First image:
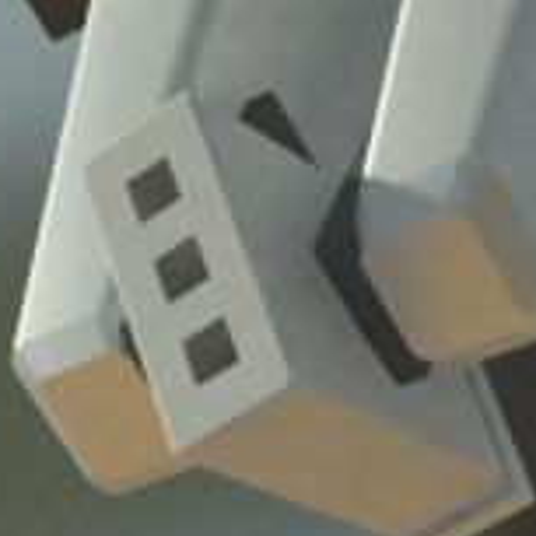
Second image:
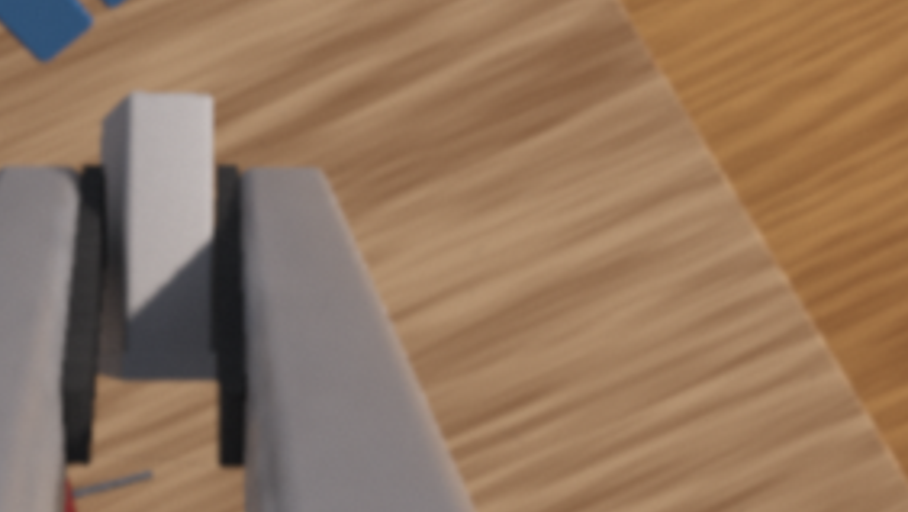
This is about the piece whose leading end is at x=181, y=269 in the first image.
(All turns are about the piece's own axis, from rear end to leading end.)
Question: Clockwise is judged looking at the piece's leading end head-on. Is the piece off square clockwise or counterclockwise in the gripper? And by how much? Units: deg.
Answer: 11° counterclockwise
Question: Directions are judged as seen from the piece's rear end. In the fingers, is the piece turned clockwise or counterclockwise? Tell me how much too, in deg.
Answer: 11° clockwise
